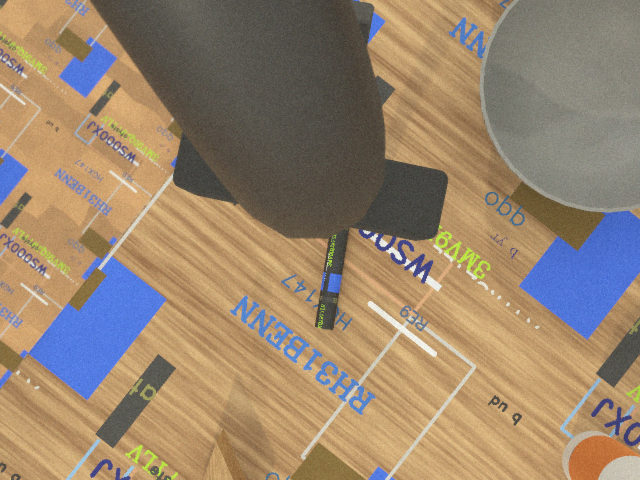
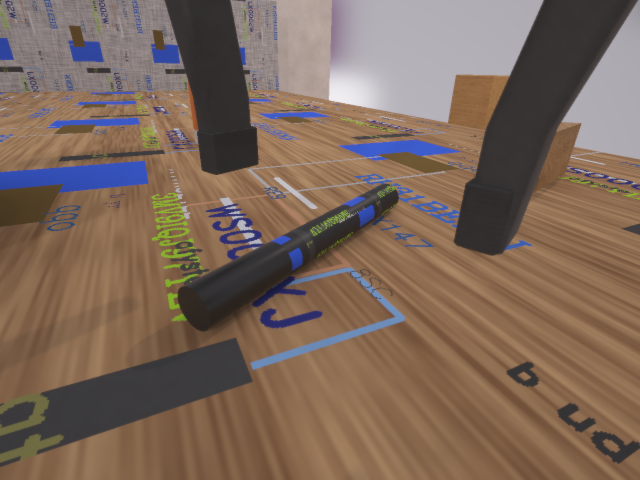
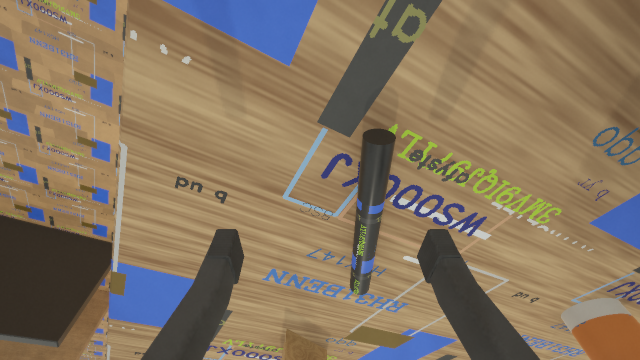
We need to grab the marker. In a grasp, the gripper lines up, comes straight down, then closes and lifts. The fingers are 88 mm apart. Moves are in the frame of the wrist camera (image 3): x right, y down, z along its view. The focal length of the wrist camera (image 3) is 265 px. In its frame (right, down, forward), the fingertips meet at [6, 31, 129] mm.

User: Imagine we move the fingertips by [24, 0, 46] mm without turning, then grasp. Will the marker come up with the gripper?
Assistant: Yes.

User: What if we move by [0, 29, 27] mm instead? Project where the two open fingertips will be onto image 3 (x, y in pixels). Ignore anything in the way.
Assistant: [254, 282] and [404, 281]

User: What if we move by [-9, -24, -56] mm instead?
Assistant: [146, 204] and [463, 205]

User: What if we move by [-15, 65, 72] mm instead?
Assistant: [249, 306] and [366, 305]

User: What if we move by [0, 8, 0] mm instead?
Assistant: [241, 260] and [421, 259]

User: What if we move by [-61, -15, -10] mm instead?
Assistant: [96, 215] and [295, 216]

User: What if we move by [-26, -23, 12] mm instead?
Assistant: [199, 194] and [365, 195]

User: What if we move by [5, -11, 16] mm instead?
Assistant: [259, 216] and [418, 216]
